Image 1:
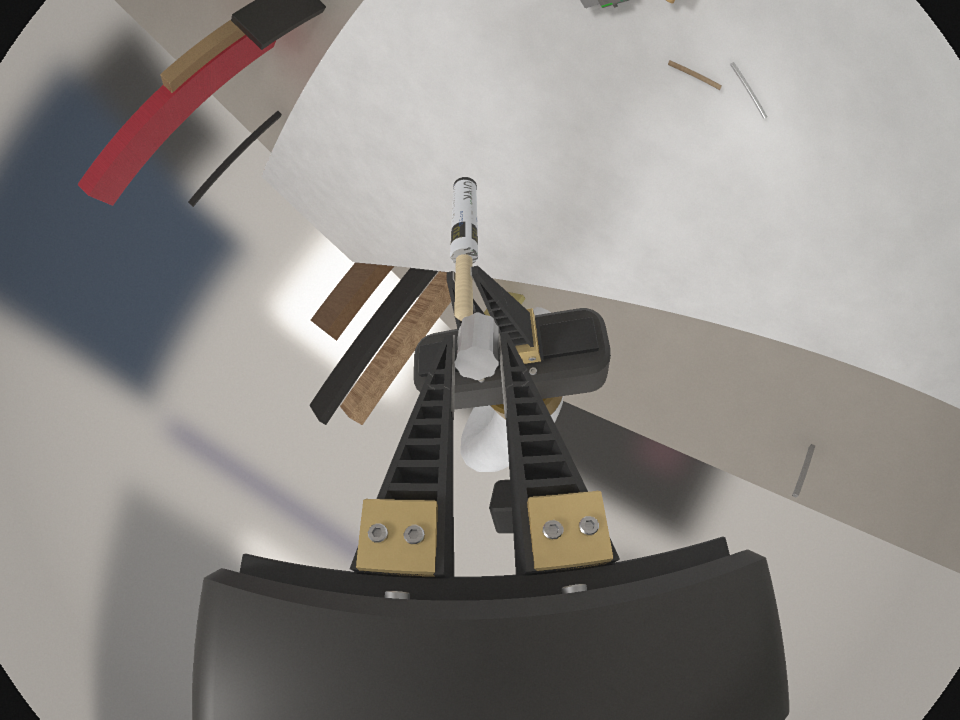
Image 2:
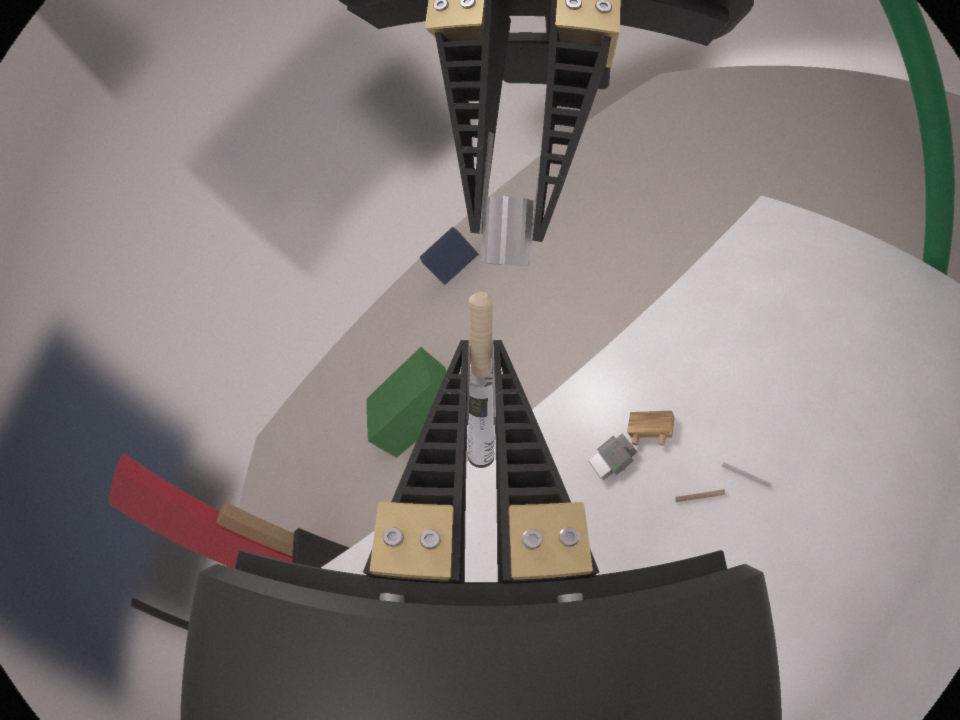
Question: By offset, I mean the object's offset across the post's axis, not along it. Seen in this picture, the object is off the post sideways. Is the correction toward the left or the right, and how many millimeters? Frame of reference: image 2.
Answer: Toward the left, 7.4 mm
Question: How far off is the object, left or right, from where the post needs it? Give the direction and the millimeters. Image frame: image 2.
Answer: 7.4 mm right
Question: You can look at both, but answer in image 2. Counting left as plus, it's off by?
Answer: -7.4 mm
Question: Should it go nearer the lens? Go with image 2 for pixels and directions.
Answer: Yes
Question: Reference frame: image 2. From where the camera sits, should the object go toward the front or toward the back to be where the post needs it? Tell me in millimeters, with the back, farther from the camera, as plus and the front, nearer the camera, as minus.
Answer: -4.5 mm
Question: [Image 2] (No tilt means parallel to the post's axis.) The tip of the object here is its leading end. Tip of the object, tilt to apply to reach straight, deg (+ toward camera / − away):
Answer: -22°
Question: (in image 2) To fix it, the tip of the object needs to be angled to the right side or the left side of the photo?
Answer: It needs to be angled to the right side.
